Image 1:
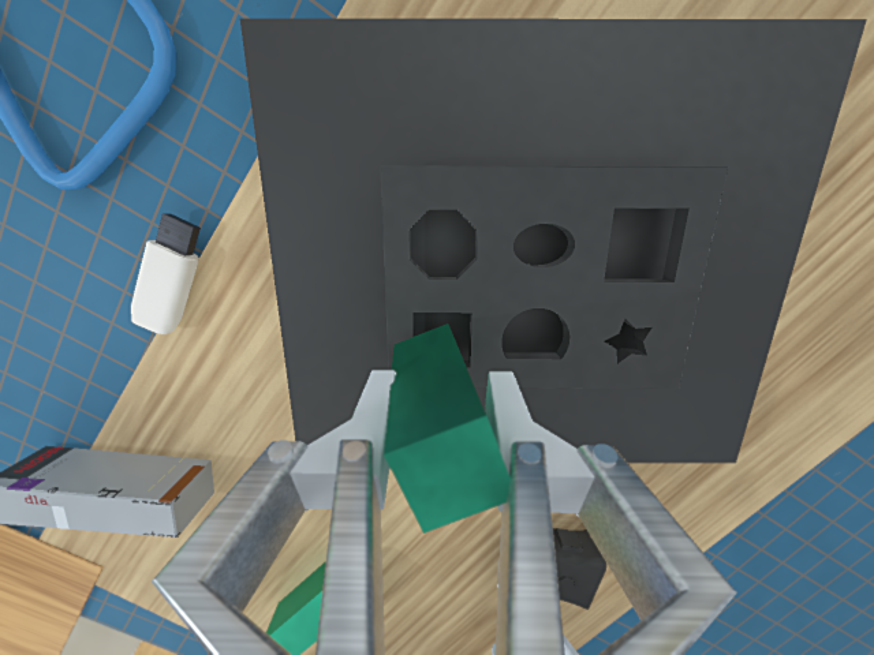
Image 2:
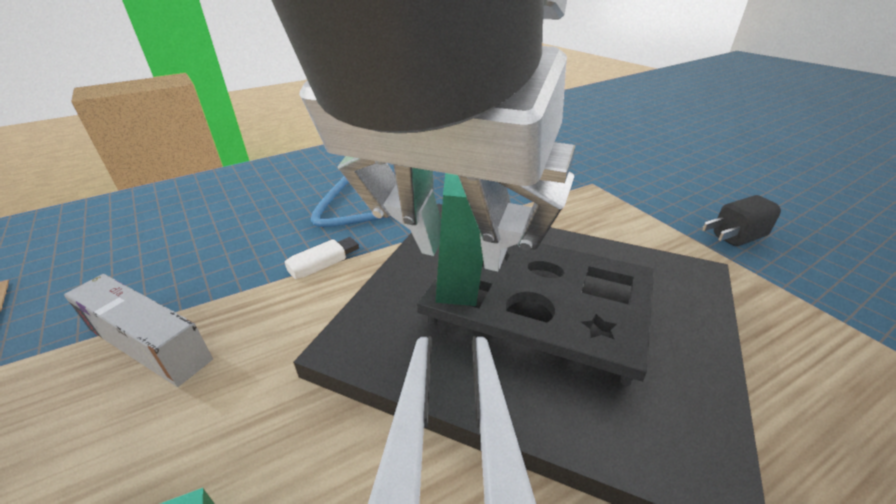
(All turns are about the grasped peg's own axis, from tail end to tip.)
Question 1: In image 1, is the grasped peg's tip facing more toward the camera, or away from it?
Away
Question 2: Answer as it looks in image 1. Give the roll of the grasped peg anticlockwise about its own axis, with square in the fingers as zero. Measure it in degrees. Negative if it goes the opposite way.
21
